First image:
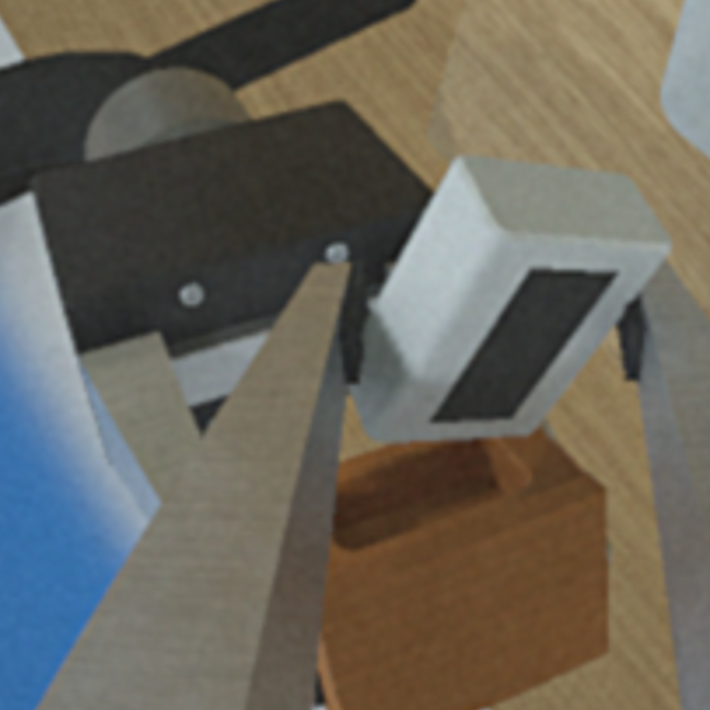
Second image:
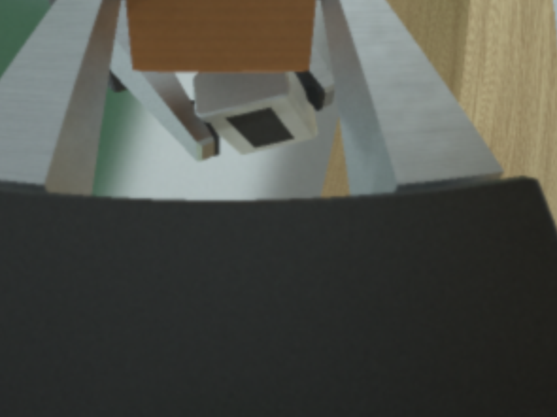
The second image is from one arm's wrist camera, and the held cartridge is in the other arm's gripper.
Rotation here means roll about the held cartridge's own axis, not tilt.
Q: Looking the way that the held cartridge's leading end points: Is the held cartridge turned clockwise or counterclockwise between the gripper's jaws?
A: Counterclockwise
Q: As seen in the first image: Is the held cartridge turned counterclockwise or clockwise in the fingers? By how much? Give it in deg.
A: Counterclockwise, 23.6°
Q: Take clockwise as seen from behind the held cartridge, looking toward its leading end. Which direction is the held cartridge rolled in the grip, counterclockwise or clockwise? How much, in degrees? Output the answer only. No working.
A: Counterclockwise, 23.6°
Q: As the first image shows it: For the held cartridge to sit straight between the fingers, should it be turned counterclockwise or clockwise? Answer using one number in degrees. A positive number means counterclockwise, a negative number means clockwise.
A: -23.6
